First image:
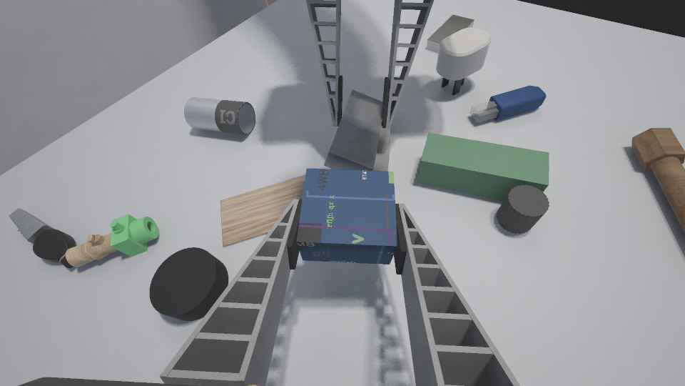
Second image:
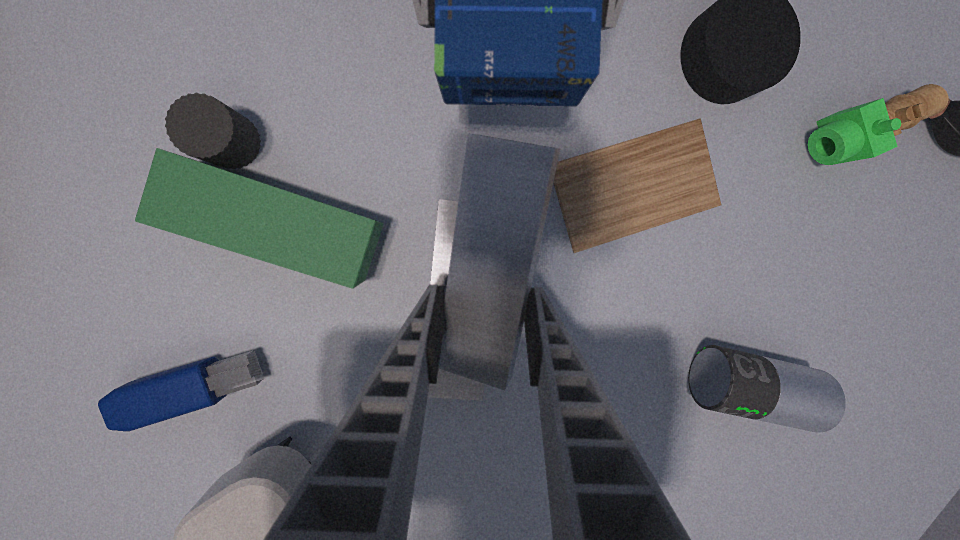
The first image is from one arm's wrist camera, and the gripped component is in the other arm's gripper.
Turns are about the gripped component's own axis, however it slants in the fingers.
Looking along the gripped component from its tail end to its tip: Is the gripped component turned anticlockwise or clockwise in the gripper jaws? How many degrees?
18° anticlockwise
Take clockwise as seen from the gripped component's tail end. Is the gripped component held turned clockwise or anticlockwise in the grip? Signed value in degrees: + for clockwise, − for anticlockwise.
-18
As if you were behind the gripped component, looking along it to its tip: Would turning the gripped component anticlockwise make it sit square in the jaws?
No
